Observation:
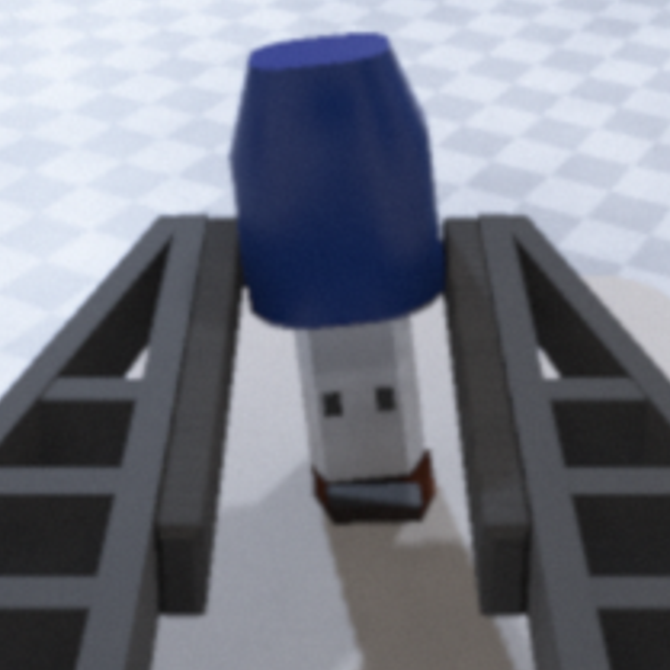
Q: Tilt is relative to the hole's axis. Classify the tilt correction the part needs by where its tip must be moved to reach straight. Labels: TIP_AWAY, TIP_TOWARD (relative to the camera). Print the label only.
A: TIP_AWAY
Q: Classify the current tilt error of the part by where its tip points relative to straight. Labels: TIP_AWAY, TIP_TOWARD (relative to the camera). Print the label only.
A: TIP_TOWARD
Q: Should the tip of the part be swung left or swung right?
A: It should be swung left.
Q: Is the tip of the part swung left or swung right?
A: It's swung right.
